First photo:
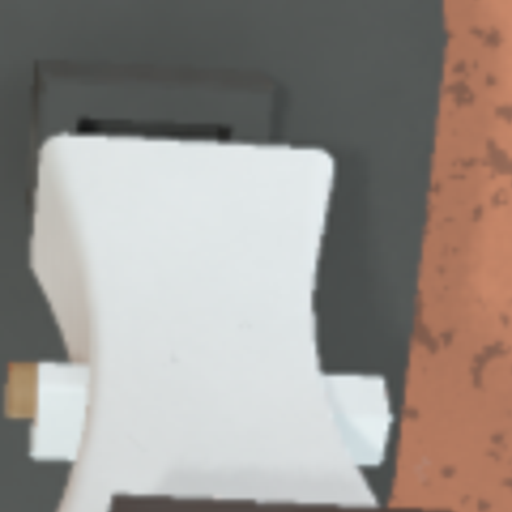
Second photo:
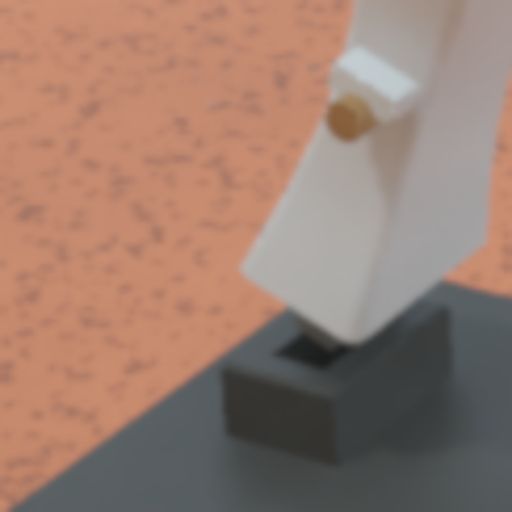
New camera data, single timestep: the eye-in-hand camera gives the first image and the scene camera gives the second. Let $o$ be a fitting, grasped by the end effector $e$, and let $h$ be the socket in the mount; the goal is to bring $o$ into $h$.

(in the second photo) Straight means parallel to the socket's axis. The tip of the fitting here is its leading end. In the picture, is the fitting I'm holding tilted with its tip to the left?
Yes

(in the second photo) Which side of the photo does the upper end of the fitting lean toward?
The right.

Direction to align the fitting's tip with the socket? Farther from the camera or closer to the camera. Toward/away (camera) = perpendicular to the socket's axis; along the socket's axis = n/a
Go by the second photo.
Closer

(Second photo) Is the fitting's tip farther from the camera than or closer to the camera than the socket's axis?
Farther

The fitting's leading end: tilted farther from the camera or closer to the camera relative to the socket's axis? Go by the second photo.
Farther
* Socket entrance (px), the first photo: [152, 157]
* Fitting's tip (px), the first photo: [174, 161]
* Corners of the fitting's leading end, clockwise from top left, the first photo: [112, 136], [242, 144], [235, 186], [107, 179]
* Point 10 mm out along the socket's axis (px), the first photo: [169, 191]
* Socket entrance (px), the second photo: [337, 332]
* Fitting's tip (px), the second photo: [347, 313]
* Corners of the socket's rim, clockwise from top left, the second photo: [270, 355], [349, 296], [402, 310], [324, 370]
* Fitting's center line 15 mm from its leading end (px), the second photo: [395, 165]
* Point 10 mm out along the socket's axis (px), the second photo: [330, 215]
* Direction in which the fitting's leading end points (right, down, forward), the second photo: [-0.35, 0.77, 0.53]
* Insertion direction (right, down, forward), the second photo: [-0.04, 0.91, 0.42]
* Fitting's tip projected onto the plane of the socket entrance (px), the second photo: [347, 324]
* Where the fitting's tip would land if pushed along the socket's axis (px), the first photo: [172, 158]
